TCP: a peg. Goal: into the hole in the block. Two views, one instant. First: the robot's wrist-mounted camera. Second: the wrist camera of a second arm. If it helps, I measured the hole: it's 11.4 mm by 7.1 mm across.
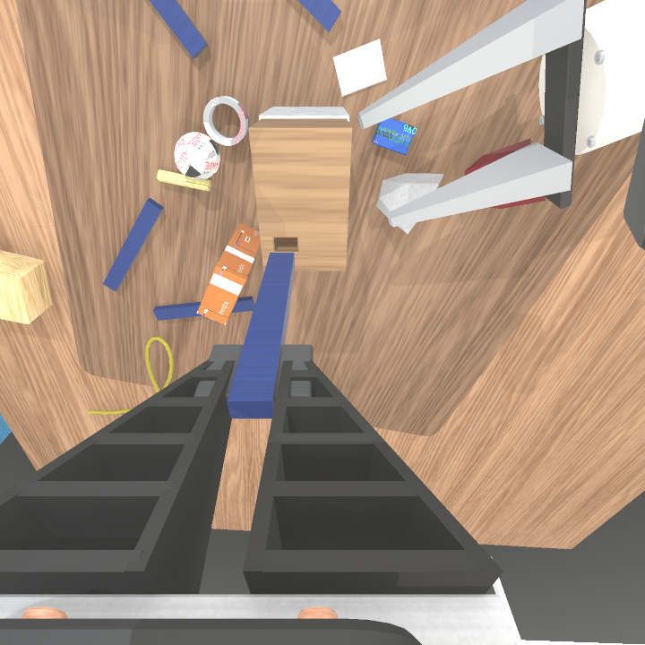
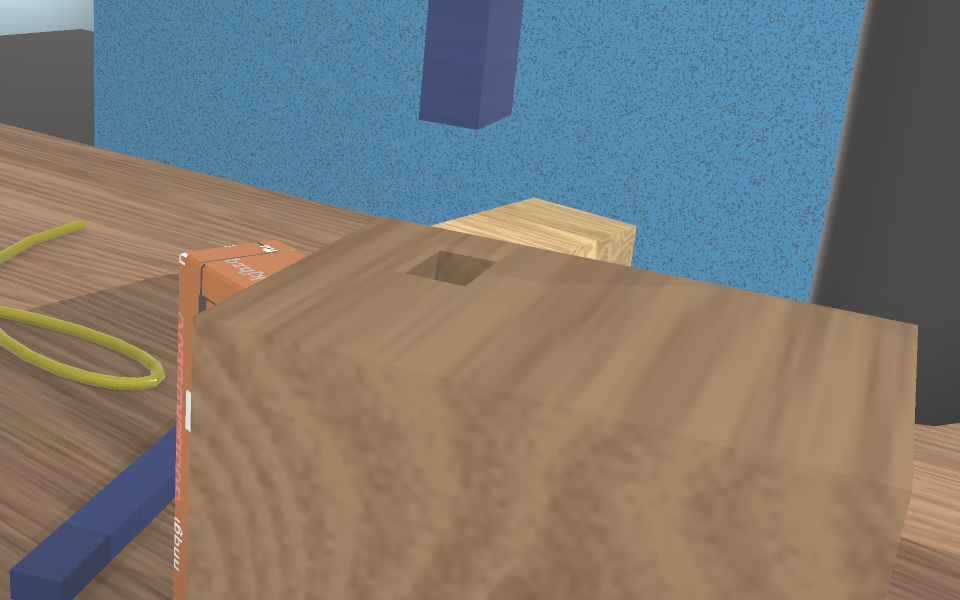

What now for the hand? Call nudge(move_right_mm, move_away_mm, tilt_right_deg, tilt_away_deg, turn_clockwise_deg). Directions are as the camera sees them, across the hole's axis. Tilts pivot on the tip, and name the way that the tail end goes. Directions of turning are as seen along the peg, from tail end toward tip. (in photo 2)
nudge(-0.1, -0.1, 0, 0, 0)
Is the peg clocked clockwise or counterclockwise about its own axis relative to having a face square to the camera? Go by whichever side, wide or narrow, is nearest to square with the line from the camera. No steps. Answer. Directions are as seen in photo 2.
clockwise
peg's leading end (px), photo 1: x=282, y=259
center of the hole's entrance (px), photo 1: x=285, y=245
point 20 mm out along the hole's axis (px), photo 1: x=282, y=262
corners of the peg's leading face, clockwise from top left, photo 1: x=269, y=252, x=294, y=252, x=294, y=266, x=271, y=266
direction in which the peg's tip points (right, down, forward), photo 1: [0.00, -0.59, 0.81]
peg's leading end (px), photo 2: x=466, y=117
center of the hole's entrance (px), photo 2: x=450, y=263
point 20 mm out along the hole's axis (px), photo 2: x=468, y=85
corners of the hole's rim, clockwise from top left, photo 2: x=401, y=270, x=440, y=245, x=497, y=257, x=462, y=283
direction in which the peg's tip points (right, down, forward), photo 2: [-0.10, 0.94, 0.34]
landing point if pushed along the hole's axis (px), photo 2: x=451, y=263
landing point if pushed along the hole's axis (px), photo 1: x=285, y=245
